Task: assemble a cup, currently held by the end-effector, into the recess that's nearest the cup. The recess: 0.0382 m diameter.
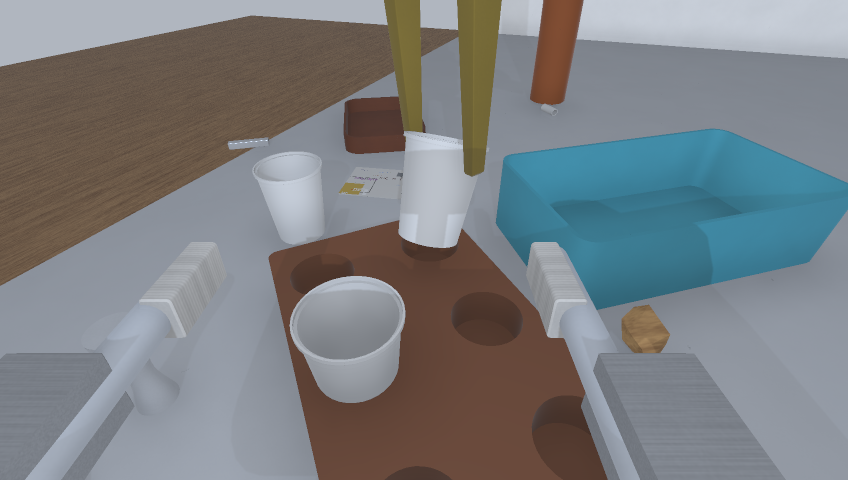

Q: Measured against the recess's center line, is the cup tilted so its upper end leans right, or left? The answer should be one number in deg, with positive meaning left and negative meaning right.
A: -11

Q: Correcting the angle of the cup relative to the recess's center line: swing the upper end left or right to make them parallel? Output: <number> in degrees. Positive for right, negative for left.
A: -11

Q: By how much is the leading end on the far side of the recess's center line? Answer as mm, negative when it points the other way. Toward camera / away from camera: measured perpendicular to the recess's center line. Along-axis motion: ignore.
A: -18.0

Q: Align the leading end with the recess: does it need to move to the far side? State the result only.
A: Yes

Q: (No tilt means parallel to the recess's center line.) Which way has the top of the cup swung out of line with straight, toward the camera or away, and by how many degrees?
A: Away from the camera, 19°

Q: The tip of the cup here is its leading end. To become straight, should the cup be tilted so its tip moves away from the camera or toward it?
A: It should be tilted so its tip moves away from the camera.
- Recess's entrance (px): (429, 243)
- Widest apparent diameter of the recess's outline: 58 px
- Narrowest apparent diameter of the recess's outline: 35 px
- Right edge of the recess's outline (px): (458, 243)
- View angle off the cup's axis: 73°
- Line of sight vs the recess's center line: 53°
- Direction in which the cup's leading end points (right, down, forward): [-0.18, 0.94, 0.31]

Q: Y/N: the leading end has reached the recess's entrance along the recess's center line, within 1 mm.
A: No
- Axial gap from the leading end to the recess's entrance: 18.5 mm
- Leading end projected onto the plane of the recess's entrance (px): (427, 260)
